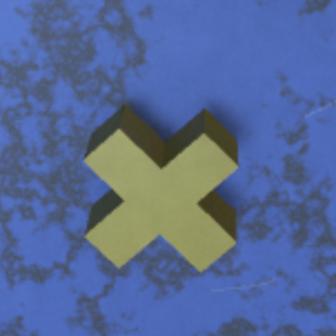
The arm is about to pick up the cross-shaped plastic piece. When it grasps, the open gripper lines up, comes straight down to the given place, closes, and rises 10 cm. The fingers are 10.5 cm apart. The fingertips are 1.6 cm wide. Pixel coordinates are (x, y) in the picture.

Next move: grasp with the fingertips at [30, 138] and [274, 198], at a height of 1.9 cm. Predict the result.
It's held firmly, and lifts cleanly.
